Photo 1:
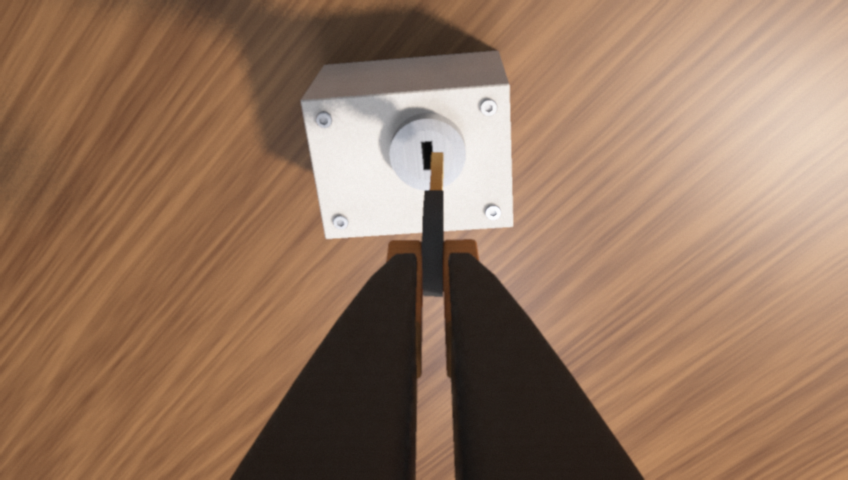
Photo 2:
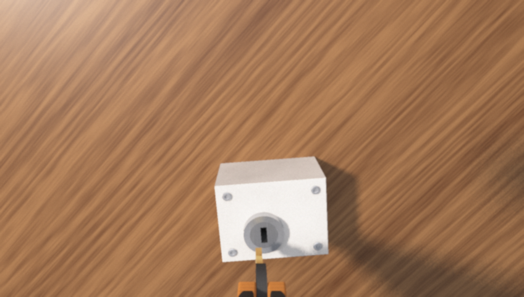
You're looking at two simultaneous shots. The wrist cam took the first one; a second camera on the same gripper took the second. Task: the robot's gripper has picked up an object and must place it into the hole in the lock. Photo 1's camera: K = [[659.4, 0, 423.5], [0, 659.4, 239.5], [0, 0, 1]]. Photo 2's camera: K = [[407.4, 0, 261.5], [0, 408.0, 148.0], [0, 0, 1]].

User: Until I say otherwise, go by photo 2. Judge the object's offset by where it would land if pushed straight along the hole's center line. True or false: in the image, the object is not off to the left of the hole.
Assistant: False

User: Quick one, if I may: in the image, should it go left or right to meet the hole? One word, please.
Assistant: right

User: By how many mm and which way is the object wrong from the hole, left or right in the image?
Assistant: 3.0 mm left

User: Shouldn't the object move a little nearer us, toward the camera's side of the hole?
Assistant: Yes

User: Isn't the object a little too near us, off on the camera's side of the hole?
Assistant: No

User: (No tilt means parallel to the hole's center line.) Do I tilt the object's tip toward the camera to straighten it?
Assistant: Yes.

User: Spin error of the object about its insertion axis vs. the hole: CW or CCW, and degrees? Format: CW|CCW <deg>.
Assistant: CW 4.1
